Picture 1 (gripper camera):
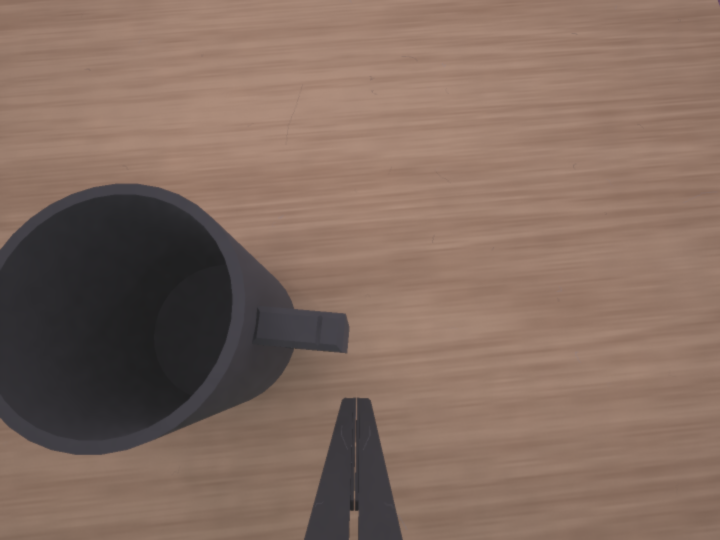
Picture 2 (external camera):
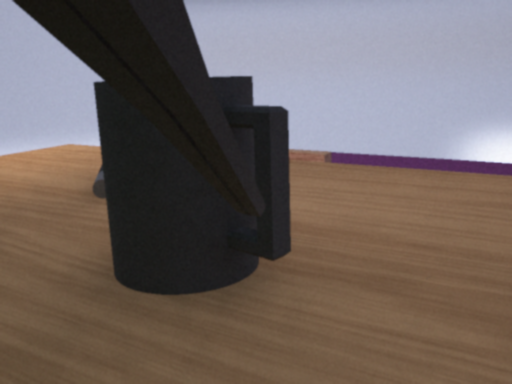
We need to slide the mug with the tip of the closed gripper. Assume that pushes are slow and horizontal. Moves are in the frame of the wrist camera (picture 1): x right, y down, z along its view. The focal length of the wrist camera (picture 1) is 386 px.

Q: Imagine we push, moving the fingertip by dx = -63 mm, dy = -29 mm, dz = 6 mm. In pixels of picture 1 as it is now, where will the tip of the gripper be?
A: (200, 324)

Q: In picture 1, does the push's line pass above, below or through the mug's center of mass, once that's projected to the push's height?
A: Through it

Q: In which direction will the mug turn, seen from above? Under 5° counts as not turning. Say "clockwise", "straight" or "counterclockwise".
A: straight

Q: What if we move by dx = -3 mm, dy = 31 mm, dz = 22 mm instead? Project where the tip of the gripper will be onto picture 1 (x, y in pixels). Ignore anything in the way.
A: (349, 453)

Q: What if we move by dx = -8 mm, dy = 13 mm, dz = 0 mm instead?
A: (335, 436)

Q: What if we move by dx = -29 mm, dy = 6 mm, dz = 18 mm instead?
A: (289, 401)

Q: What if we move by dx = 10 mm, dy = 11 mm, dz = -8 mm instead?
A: (382, 437)
